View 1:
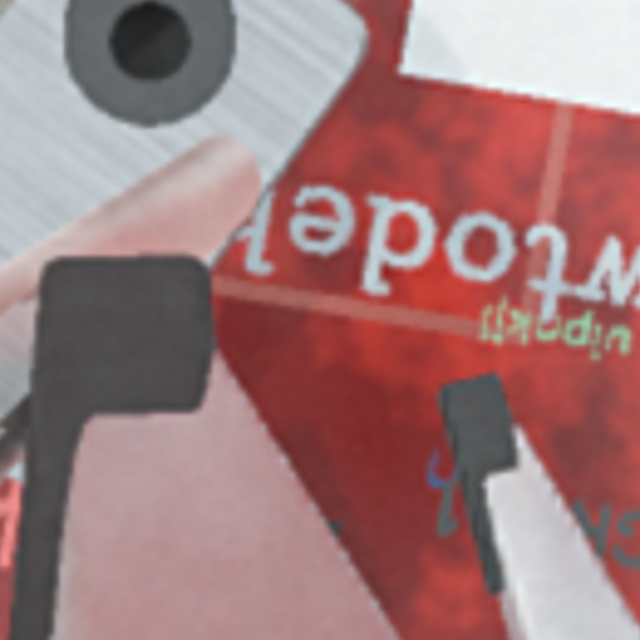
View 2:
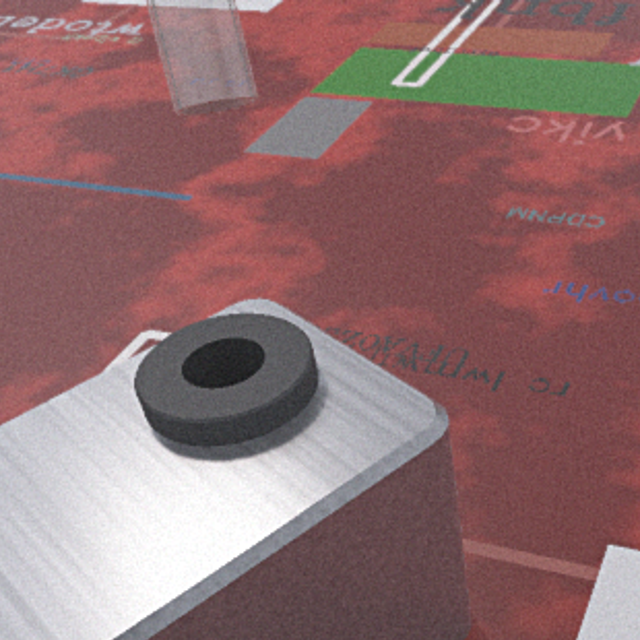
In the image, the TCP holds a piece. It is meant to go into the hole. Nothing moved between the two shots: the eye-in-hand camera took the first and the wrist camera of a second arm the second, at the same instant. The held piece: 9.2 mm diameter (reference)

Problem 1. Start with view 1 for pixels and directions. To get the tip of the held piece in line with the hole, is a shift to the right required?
No
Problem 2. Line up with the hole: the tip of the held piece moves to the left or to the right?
Left
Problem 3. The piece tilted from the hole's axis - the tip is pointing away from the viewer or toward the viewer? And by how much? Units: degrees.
Away, 27 degrees
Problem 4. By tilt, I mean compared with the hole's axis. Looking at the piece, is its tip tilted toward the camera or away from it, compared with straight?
away
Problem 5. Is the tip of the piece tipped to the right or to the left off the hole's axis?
Right
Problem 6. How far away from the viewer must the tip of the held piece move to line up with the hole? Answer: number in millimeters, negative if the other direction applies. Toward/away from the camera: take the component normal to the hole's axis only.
1
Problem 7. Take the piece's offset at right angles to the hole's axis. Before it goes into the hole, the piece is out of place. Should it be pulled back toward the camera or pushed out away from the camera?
Pushed out
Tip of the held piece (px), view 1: (222, 180)
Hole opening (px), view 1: (150, 41)
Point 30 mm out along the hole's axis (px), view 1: (153, 174)
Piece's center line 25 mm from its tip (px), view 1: (187, 209)
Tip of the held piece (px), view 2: (217, 106)
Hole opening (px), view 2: (223, 362)
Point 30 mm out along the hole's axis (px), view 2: (155, 150)
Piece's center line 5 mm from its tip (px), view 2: (205, 57)
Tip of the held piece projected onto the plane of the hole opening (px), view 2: (283, 356)
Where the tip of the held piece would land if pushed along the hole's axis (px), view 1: (207, 27)
